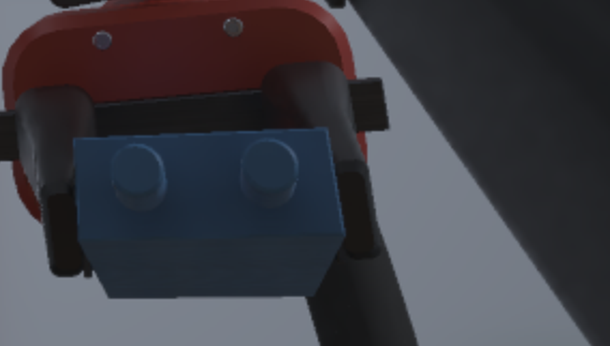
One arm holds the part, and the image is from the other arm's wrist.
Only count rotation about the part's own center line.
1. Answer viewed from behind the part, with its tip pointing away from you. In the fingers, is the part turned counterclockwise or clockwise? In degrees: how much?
2° counterclockwise

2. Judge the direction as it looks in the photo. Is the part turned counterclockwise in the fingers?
No

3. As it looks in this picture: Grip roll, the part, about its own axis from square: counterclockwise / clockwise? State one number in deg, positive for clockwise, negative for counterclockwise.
2
